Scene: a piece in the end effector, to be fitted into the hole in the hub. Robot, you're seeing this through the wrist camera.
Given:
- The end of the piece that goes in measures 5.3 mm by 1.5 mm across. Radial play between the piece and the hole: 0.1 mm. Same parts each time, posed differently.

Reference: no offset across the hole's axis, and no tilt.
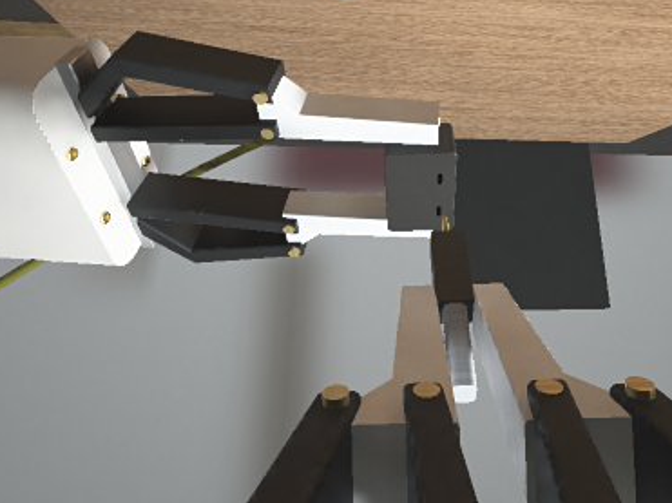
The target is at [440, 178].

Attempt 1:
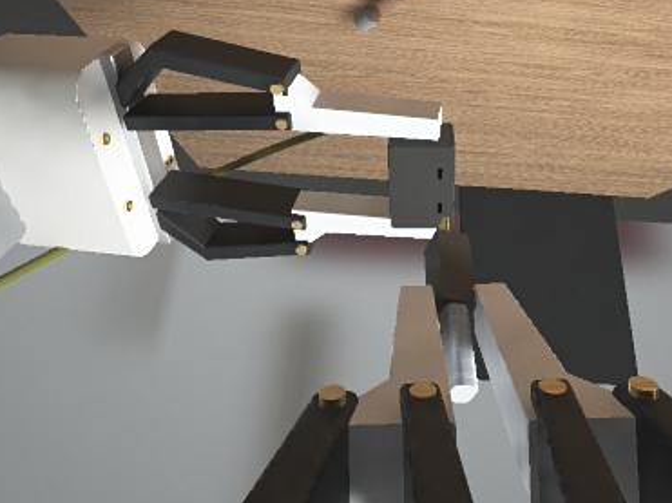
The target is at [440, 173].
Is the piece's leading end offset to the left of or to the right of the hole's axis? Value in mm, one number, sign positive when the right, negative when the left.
0.4
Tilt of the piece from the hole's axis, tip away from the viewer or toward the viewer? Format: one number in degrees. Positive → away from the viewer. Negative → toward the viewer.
-7
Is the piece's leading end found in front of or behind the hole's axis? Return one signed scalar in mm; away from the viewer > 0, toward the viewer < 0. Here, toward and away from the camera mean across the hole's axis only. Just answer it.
-3.0

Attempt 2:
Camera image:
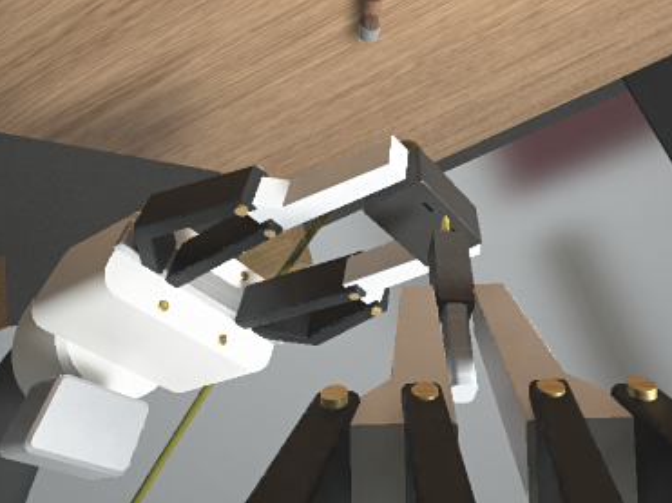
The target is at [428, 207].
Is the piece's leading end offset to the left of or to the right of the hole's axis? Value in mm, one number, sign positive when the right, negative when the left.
5.0
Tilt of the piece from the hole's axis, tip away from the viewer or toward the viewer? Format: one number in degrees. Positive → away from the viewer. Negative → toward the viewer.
0
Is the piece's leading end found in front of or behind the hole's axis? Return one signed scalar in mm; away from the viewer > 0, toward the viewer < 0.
-3.3
